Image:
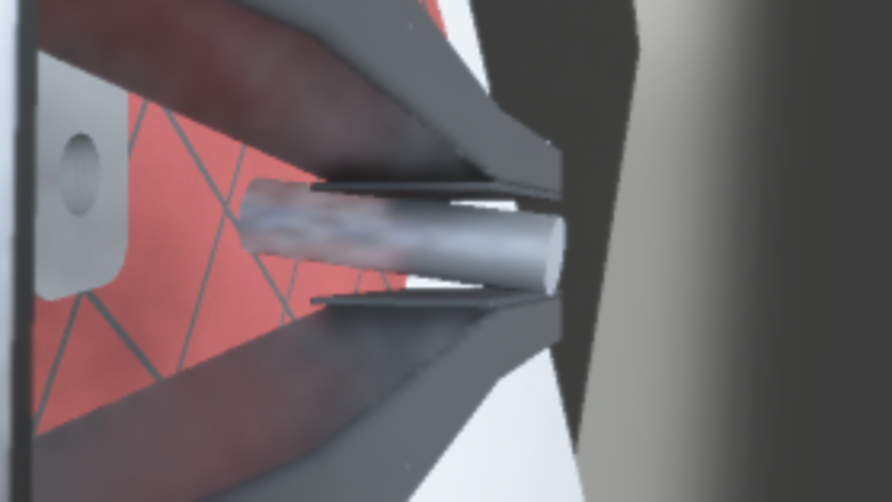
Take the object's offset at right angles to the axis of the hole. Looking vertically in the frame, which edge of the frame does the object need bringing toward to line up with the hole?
The top edge
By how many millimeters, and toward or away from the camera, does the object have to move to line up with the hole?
1.7 mm toward the camera.
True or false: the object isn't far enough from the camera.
False
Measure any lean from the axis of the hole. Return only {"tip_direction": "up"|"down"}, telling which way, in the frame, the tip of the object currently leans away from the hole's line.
{"tip_direction": "up"}
